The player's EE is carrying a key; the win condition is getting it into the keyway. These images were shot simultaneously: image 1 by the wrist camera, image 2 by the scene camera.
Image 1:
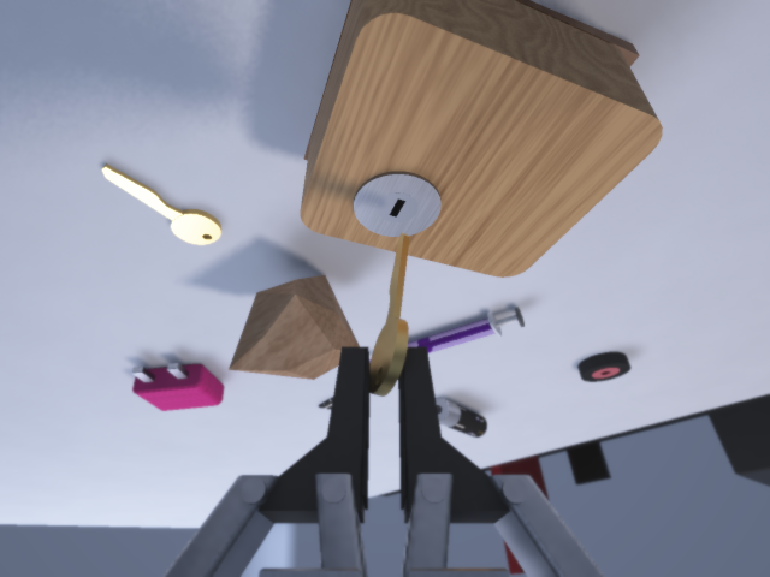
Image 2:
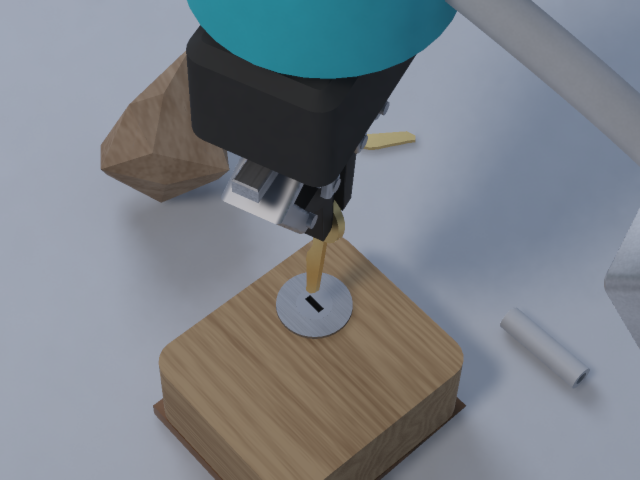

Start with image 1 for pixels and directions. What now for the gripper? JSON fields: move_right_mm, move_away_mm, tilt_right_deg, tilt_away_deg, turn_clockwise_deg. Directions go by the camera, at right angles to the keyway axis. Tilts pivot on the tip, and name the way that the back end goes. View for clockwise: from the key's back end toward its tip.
{"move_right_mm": -1.5, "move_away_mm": -1.2, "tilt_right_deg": 7, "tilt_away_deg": 2, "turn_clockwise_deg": 0}
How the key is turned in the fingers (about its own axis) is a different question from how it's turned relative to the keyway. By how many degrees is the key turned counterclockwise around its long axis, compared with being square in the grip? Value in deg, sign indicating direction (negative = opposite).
-21
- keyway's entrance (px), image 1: (397, 208)
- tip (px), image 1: (403, 235)
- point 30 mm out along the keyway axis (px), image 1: (399, 290)
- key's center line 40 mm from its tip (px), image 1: (387, 357)
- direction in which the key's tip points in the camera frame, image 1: [0.12, -0.80, 0.59]
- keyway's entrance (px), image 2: (314, 303)
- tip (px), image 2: (309, 290)
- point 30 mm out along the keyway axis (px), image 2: (315, 255)
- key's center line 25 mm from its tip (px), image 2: (317, 243)
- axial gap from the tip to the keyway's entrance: 10 mm
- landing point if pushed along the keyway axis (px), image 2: (309, 306)
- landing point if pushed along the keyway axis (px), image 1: (402, 210)
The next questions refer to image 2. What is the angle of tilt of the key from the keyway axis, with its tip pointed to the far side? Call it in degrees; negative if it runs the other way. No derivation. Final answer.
-5
